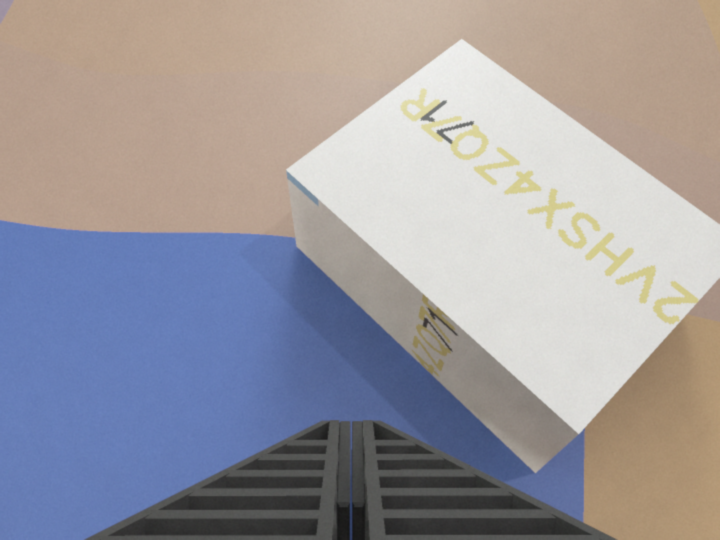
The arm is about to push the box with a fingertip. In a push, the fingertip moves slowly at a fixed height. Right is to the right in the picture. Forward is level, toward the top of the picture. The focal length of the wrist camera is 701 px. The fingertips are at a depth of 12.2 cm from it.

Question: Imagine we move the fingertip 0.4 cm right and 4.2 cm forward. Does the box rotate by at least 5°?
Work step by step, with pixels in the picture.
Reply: The push goes from [351, 449] to [372, 242].
In the picture, it goes mostly up.
The center of mass is at [496, 245]. Projected to the push's height, it's at [495, 250].
The push's line passes left of the center of mass.
Pushing up, left of the center of mass, turns it clockwise.
Answer: Yes.

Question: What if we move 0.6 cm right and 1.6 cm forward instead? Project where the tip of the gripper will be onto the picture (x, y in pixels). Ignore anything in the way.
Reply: [383, 362]

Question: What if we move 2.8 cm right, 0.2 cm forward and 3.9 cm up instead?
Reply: [572, 361]
